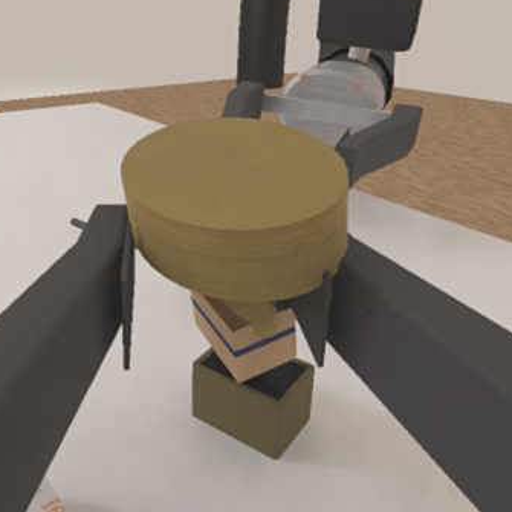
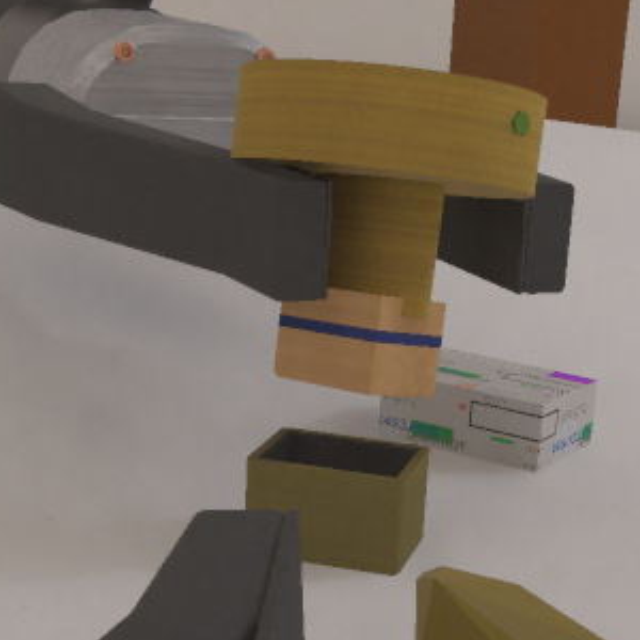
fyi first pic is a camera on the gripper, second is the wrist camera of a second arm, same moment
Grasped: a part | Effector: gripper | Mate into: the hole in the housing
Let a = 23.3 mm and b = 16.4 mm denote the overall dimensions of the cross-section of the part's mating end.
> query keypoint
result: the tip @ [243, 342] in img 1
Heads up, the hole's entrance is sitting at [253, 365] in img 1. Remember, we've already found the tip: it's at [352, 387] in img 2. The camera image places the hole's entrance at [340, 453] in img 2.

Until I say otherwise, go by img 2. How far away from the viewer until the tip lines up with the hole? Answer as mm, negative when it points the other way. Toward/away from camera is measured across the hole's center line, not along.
-5.6
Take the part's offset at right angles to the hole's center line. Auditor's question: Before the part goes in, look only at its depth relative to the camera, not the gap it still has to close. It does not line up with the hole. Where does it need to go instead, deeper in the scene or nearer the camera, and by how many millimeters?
Nearer the camera, 5.6 mm
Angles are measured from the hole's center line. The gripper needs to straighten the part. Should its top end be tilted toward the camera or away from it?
toward
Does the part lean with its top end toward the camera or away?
away
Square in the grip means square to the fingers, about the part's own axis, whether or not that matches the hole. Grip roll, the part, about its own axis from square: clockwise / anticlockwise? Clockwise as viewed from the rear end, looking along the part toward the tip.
Anticlockwise
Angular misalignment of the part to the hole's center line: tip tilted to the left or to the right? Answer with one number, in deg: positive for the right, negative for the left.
-4
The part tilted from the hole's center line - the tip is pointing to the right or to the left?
Left
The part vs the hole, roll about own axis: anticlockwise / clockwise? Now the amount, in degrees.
Clockwise, 29°
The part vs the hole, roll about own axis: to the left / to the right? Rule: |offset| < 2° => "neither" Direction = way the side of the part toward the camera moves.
Left
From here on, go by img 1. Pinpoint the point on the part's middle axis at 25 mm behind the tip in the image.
[235, 263]
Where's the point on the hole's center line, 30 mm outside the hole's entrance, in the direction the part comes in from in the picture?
[259, 266]
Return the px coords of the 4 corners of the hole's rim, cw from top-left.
[200, 363], [232, 336], [306, 366], [277, 399]
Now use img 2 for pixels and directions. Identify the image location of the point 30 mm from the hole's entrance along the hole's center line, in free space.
[350, 281]
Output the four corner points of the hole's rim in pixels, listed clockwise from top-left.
[259, 457], [290, 431], [417, 448], [394, 476]
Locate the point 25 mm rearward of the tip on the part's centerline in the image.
[371, 243]
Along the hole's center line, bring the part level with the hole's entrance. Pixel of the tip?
[349, 443]
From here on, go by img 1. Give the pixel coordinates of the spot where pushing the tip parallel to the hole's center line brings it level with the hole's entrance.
[242, 375]
